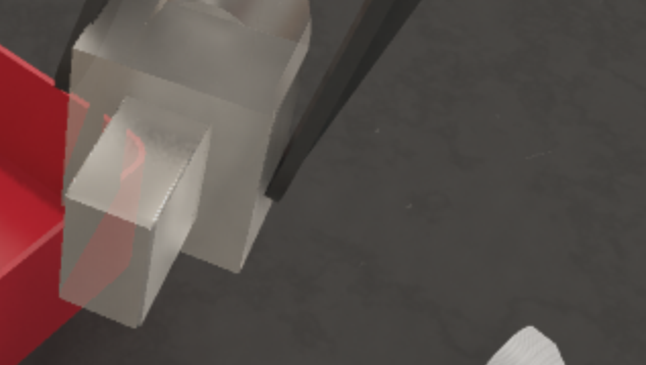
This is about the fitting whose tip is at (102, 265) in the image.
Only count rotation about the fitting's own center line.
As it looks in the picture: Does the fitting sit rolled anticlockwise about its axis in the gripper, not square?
yes
